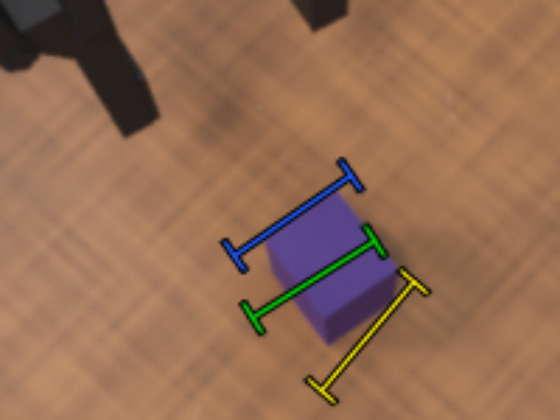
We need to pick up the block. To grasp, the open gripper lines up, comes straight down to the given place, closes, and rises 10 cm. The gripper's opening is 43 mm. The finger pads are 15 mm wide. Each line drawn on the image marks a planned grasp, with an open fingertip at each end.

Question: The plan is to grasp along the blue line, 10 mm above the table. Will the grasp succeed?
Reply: No
